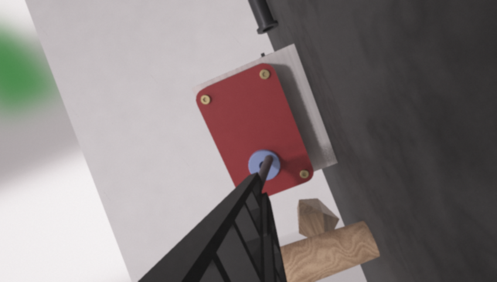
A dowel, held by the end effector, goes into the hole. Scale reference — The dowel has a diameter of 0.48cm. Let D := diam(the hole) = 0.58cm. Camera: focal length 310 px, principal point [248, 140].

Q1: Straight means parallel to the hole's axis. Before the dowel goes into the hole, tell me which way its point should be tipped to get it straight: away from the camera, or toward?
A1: Away

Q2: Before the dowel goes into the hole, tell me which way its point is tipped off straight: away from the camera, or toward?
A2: Toward

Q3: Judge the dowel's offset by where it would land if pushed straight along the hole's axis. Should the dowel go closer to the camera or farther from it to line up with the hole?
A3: Farther

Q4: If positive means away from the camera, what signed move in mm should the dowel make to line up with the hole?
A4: +3.9 mm

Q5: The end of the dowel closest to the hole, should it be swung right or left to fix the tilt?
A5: It should be swung left.

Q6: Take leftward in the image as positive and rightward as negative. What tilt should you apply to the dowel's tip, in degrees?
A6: 15°

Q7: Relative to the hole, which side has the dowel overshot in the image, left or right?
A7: Right
